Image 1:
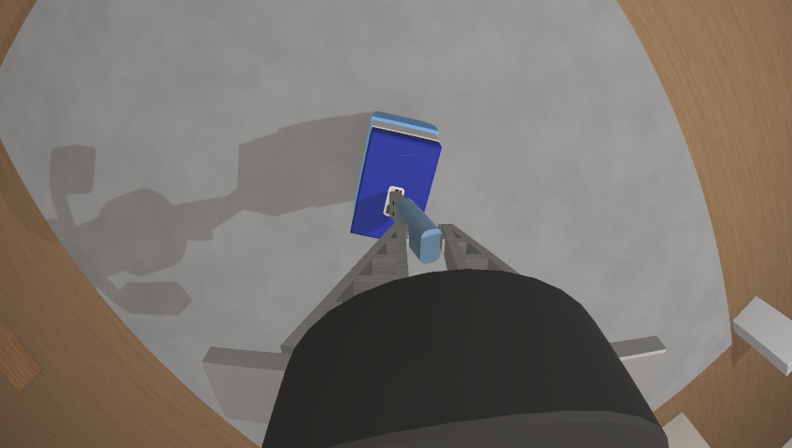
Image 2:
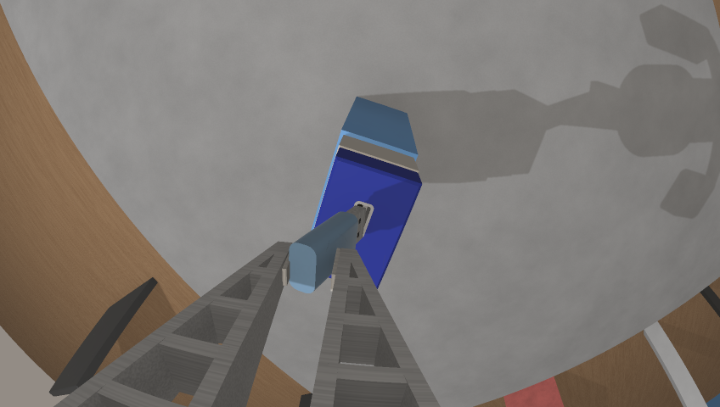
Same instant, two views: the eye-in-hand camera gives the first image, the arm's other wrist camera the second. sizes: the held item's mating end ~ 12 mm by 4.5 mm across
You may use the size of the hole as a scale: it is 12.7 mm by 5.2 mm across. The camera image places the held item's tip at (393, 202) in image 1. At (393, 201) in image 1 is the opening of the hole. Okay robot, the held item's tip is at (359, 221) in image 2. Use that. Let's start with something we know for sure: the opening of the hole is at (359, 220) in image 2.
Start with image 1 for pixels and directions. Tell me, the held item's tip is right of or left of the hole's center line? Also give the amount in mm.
Right, 0.1 mm
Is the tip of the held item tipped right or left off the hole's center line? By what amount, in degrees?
Left, 20°
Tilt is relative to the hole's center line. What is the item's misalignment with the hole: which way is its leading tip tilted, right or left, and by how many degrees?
Left, 20 degrees
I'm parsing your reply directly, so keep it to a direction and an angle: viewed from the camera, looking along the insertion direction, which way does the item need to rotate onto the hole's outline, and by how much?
clockwise 13°
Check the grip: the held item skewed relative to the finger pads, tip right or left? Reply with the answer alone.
Left
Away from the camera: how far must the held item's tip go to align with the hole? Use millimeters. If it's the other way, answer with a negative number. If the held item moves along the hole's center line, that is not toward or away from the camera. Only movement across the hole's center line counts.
0.0
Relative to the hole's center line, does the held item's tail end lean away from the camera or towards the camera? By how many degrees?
Away, 5°
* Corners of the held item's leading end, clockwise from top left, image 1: (389, 191), (398, 190), (398, 214), (389, 215)
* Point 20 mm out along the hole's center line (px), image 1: (393, 218)
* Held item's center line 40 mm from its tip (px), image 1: (429, 245)
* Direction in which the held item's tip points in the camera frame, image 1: [-0.34, -0.44, 0.83]
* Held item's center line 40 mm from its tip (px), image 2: (304, 267)
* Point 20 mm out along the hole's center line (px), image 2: (356, 247)
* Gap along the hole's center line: 1.3 mm
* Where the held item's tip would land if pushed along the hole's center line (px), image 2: (359, 220)
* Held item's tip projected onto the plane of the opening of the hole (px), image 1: (393, 202)
